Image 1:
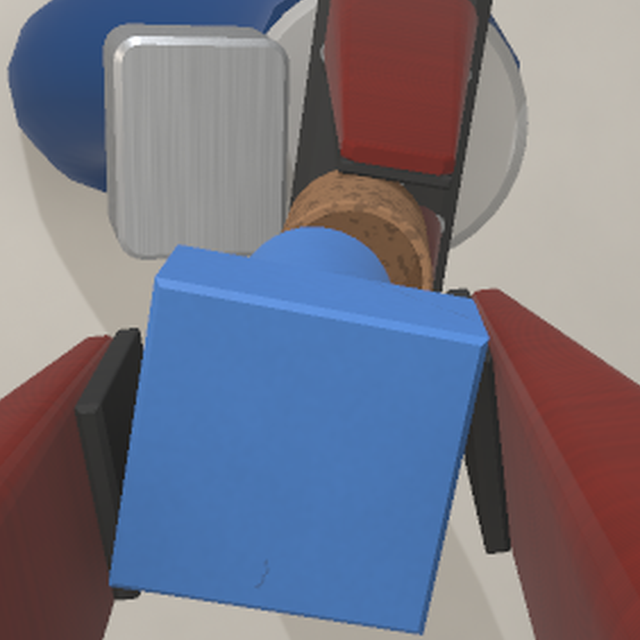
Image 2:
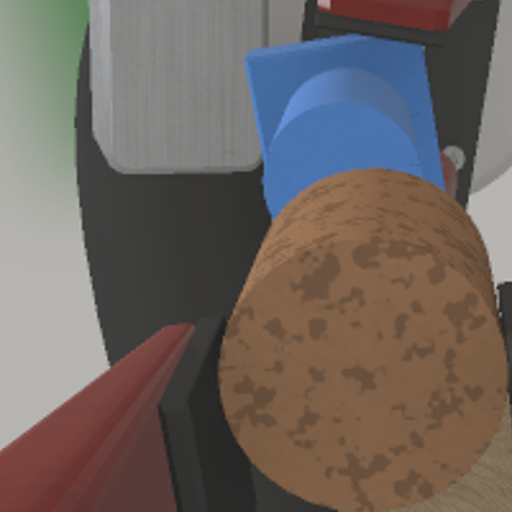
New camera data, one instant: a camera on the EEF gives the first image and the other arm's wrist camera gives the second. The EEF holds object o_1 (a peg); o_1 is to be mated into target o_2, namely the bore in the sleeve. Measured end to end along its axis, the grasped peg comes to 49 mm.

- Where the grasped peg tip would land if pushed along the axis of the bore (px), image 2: (327, 246)
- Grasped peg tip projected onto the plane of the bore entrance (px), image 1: (325, 248)
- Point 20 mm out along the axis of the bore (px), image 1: (346, 324)
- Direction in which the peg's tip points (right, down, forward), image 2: [0.09, 0.27, -0.96]
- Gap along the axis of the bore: 27.6 mm
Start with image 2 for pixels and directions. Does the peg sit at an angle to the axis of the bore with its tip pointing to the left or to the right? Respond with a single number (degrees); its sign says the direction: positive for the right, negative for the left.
2.0
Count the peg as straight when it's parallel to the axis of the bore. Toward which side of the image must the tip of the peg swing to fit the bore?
Left
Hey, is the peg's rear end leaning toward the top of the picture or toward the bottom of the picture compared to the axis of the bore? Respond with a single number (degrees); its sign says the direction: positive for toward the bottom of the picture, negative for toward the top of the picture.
1.4
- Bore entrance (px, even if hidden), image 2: (374, 282)
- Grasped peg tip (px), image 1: (314, 305)
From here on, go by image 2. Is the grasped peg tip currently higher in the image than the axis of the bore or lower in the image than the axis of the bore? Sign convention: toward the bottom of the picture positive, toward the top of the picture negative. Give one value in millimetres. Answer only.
-3.3
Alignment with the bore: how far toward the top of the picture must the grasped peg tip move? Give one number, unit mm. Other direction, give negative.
-3.3
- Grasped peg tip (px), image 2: (343, 182)
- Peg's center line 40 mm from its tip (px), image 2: (347, 128)
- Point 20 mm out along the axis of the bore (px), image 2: (380, 229)
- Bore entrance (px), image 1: (351, 281)
